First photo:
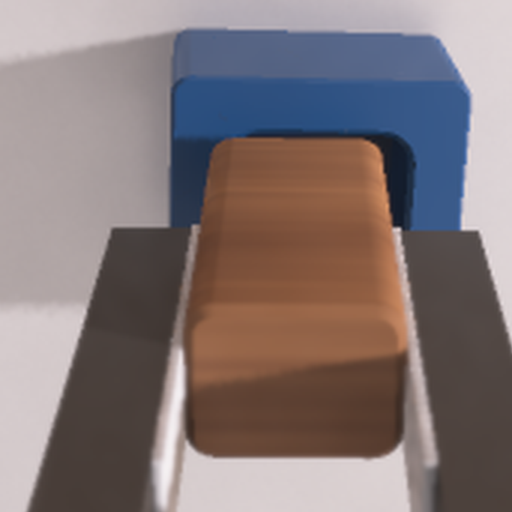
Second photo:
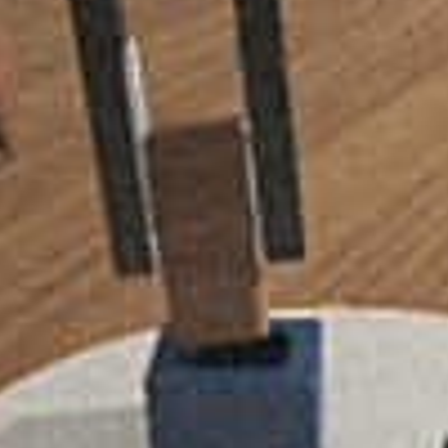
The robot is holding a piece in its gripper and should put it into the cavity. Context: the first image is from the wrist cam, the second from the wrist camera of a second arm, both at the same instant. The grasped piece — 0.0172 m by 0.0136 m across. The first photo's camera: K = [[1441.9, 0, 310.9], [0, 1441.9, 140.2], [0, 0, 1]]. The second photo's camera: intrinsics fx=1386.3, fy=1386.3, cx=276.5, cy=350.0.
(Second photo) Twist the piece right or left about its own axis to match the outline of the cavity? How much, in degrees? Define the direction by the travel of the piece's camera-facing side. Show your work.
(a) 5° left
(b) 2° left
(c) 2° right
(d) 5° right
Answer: Across its tip, its midline runs from [180, 332] to [264, 325]
Matched to the cavity, that would run from [180, 331] to [264, 325]
So it's rolled about 2° right
So: b
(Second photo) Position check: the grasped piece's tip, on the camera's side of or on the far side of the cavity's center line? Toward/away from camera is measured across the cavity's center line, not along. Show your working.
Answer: The second photo: tip at [222, 328], cavity at [236, 348]
The first photo: tip at [295, 198], cavity at [317, 203]
Let g be the gap along the axis, d the offset away from the second photo's camera, and s the offset to the right in the second photo
s ≈ -2.3 mm
In the second photo it looks 3.8 mm out along the axis: 0.9 g + 0.44 d = 3.8
In the first photo it looks -1.0 mm out along the axis: 0.39 g - 0.91 d + 0.11 s = -1.0
Solving: g = 3.2 mm, d = 2.2 mm
So: Far side
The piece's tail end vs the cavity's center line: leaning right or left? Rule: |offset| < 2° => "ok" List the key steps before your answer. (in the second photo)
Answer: Tip at [222, 328]
30 mm back along its center line: [201, 172]
If it were straight, that would be at [212, 171]
The difference has a component of 11.9 px left
At about 5.79 px/mm, that's 11.9 / 5.79 = 2.1 mm
Its tail end leans asin(2.1 / 30) = 4° that way, so its tip points right
So: Left
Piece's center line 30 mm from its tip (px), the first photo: [295, 339]
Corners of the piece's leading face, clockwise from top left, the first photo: [218, 142], [374, 143], [371, 253], [219, 251]
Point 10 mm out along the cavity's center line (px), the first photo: [325, 243]
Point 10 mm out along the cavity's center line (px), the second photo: [233, 298]
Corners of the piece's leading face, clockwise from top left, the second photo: [182, 318], [266, 311], [263, 339], [177, 346]
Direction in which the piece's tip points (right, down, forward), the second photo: [0.11, 0.89, 0.44]
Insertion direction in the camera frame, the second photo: [0.04, 0.90, 0.44]
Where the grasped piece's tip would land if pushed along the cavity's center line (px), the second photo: [223, 344]
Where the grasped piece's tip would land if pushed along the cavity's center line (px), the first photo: [293, 187]
